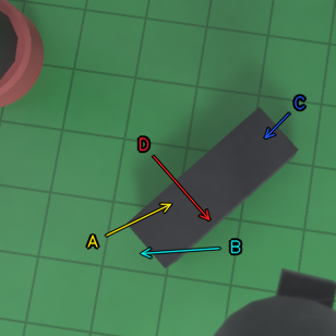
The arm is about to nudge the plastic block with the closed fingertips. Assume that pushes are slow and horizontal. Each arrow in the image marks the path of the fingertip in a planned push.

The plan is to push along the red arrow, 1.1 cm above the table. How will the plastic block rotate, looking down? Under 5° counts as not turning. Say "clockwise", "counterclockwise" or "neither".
counterclockwise
